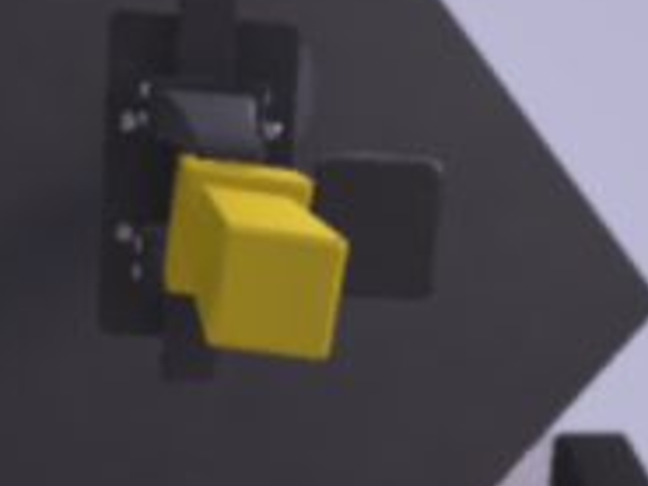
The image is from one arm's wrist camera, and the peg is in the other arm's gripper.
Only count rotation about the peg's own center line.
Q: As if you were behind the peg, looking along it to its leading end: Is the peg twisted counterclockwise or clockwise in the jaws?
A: Counterclockwise
